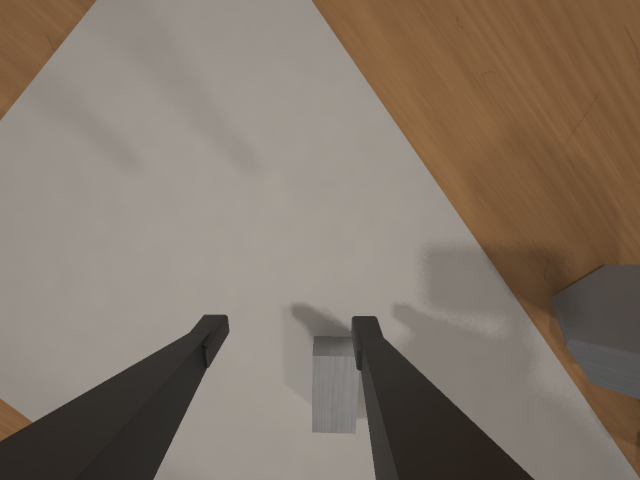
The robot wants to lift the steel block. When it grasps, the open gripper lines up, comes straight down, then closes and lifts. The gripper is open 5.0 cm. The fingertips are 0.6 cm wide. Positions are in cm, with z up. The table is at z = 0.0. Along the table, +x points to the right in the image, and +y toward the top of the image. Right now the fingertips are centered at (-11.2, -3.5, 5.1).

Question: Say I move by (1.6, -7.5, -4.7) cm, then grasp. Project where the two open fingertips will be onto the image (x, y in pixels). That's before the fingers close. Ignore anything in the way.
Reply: (288, 383) and (365, 385)

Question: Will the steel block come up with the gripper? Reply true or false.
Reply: true

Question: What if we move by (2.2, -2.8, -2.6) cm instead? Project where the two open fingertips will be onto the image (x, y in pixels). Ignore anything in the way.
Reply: (291, 342) and (386, 343)

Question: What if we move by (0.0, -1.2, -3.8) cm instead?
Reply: (255, 302) and (344, 303)
